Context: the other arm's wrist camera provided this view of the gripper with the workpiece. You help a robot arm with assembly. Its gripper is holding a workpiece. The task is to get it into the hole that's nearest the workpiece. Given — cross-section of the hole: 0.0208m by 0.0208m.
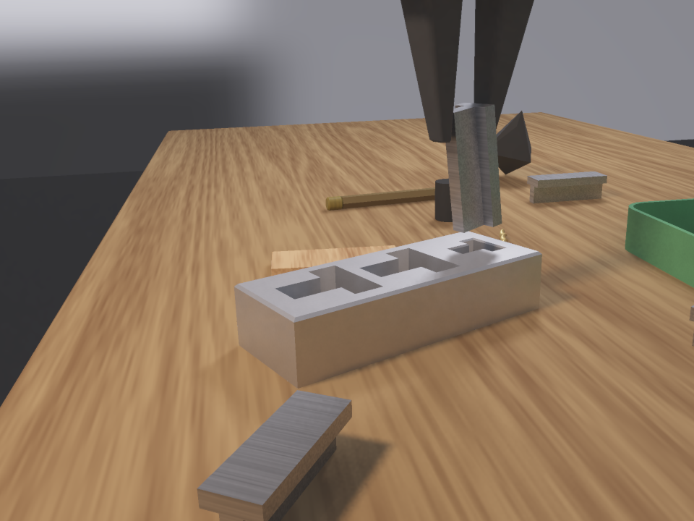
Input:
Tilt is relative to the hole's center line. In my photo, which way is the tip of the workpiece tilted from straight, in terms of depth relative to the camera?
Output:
Away from the camera

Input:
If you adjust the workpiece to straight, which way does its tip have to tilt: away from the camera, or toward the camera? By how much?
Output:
Toward the camera, 5 degrees

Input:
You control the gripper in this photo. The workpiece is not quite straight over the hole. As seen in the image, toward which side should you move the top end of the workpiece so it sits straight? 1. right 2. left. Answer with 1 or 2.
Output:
1
